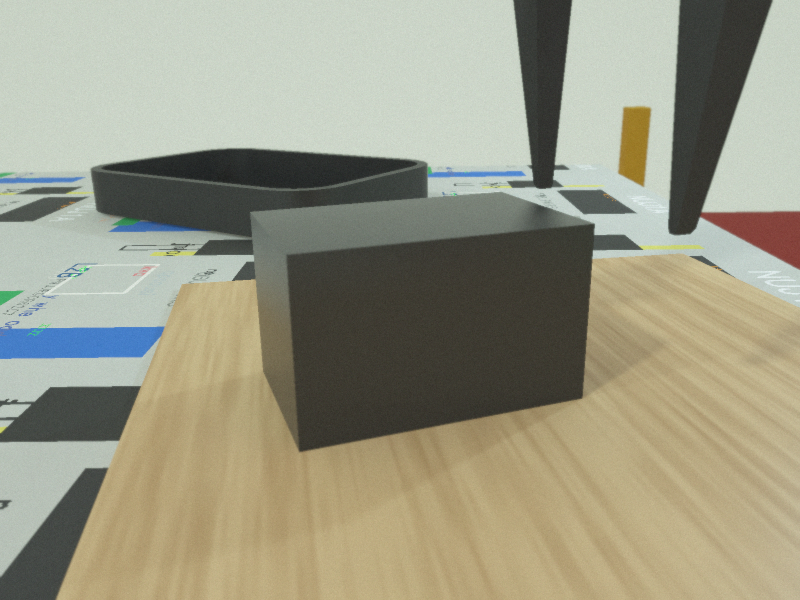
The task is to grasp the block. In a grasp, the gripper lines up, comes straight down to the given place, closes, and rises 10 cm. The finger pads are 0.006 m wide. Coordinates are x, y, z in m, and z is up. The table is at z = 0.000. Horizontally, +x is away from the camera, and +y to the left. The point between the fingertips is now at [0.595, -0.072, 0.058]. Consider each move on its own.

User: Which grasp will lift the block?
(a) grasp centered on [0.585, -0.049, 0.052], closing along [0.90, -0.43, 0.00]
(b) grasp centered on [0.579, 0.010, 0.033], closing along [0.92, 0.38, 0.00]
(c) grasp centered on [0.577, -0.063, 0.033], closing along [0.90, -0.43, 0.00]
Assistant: (b)

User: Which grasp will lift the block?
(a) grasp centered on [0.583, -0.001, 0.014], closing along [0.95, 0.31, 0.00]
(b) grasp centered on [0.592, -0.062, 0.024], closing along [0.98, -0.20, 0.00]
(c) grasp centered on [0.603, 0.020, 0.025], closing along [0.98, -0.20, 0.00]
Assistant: (a)

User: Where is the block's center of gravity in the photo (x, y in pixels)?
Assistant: [414, 304]

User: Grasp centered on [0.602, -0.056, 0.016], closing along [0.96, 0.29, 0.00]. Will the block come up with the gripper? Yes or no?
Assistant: Yes

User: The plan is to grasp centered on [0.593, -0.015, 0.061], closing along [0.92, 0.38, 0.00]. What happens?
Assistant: The fingers miss it, and close on air.

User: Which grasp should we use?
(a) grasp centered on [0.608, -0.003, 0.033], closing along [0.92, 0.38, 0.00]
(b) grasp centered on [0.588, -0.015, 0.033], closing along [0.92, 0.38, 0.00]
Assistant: (b)
